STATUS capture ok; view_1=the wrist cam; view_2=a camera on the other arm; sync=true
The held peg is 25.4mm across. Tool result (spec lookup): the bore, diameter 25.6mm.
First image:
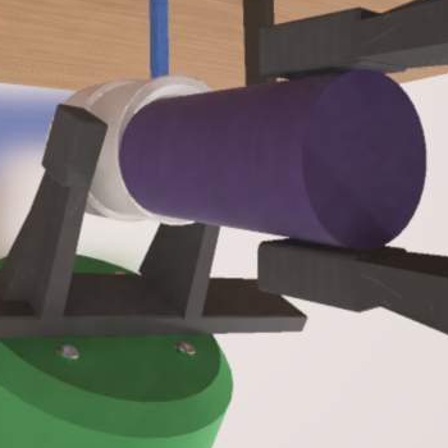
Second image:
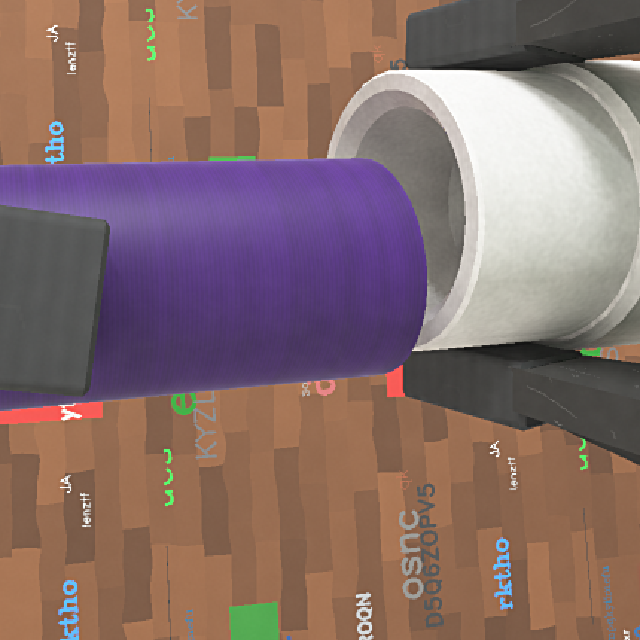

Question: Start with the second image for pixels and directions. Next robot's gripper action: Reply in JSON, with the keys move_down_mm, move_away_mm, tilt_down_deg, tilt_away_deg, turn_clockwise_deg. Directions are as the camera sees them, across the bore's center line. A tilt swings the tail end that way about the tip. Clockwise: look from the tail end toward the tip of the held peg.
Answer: {"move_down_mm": -6.4, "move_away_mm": 2.0, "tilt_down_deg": 0, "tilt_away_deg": 0, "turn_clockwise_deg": 0}
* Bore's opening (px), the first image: (181, 149)
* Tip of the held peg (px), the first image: (170, 157)
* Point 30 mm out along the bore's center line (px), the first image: (281, 148)
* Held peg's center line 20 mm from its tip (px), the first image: (233, 157)
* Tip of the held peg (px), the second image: (361, 264)
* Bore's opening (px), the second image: (385, 210)
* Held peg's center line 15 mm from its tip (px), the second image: (242, 271)
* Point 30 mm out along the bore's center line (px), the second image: (148, 219)
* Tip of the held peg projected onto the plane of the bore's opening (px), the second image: (398, 262)
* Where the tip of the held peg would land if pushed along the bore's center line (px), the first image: (157, 157)
